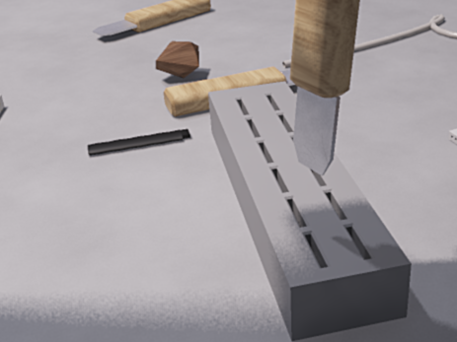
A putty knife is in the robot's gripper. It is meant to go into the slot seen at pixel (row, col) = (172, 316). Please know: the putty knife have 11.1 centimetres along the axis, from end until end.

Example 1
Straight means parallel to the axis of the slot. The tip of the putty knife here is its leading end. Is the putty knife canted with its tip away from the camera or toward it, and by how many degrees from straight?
Tip toward the camera, 4°

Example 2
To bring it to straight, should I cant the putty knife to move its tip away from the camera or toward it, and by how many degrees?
Tip away from the camera, 4°

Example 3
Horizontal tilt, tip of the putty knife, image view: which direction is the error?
Left

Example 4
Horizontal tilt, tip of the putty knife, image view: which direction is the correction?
Right

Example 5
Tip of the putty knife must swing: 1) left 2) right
2

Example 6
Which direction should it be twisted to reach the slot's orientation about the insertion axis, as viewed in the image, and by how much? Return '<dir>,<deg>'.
clockwise,25

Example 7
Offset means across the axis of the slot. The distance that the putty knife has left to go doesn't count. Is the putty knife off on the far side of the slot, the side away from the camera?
No

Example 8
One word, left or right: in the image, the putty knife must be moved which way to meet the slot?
right

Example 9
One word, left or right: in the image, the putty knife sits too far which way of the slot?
left
